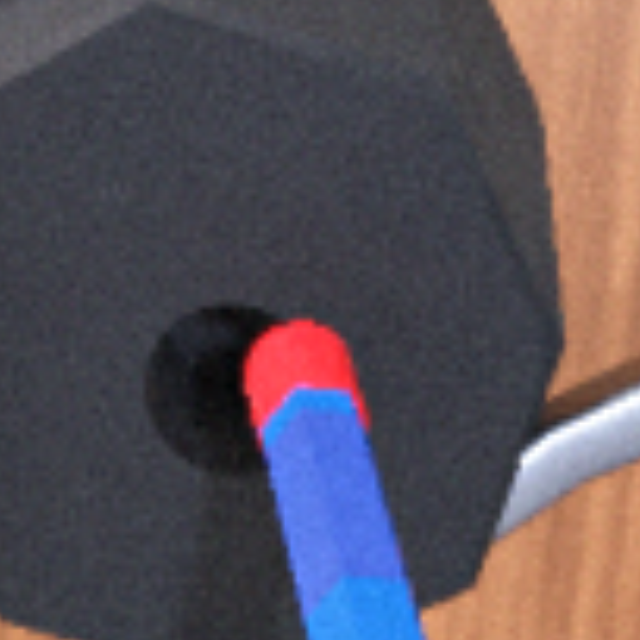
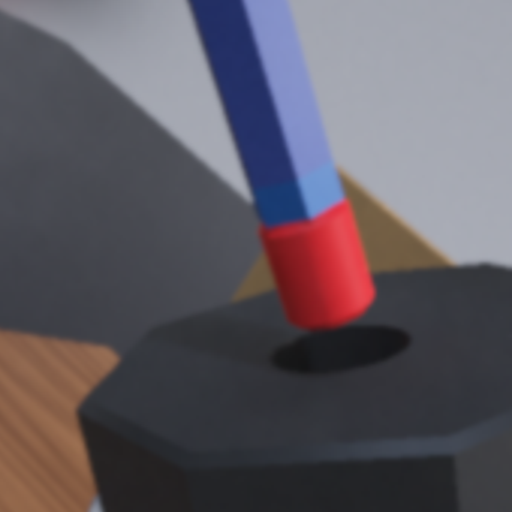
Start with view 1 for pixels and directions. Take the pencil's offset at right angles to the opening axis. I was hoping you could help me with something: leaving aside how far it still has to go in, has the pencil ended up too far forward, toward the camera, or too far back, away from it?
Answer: forward
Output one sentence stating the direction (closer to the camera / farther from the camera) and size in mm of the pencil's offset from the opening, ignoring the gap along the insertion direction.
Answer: The pencil is 6.3 mm closer to the camera.
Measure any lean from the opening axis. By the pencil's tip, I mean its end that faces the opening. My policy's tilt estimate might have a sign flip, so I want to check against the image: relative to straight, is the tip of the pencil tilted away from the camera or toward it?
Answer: The tip is tilted toward the camera.
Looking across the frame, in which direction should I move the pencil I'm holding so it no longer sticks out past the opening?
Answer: To the left.
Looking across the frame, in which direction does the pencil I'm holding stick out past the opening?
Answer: To the right.
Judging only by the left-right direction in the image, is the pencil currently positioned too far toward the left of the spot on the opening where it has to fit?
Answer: No
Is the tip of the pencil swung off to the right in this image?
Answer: No.
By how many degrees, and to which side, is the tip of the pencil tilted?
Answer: 10° to the left
